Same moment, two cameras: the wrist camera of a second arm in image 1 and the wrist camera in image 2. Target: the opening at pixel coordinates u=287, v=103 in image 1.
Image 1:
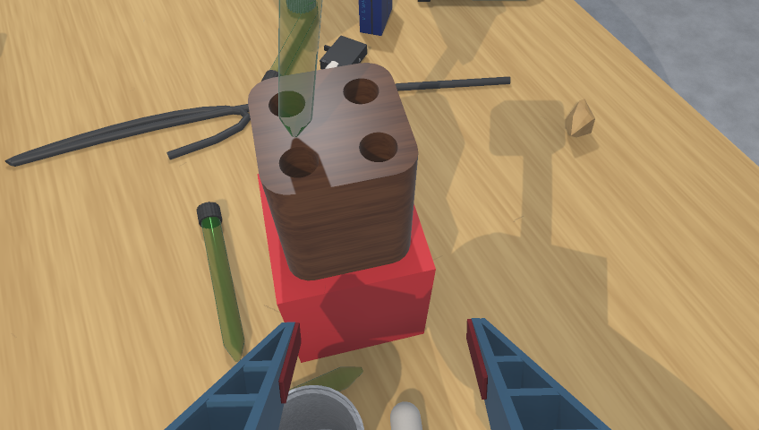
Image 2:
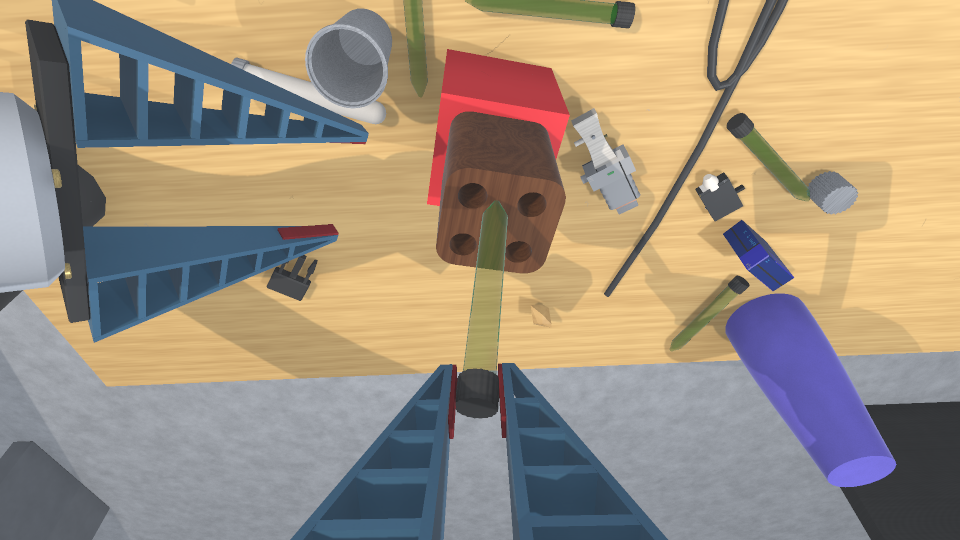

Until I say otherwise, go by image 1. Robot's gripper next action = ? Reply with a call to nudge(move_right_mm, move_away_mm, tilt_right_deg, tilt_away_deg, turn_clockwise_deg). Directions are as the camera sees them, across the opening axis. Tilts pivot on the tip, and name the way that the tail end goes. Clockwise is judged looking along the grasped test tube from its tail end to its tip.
nudge(-0.4, 15.0, -9, 4, 0)
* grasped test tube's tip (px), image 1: (294, 134)
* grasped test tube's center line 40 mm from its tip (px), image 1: (299, 32)
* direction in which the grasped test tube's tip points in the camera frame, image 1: [-0.17, 0.50, 0.85]
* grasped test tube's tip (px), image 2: (496, 202)
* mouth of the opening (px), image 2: (531, 204)
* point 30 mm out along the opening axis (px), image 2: (539, 248)
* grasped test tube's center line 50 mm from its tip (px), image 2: (487, 296)
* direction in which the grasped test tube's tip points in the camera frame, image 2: [0.09, -0.74, 0.67]
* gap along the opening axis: 1.5 mm
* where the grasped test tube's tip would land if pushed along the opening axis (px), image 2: (496, 200)
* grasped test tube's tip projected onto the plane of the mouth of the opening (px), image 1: (295, 137)

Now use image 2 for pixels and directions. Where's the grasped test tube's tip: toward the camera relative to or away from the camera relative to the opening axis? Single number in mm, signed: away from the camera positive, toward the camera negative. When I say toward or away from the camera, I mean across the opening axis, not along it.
-4.4

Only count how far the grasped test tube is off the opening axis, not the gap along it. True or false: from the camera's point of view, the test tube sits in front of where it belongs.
True
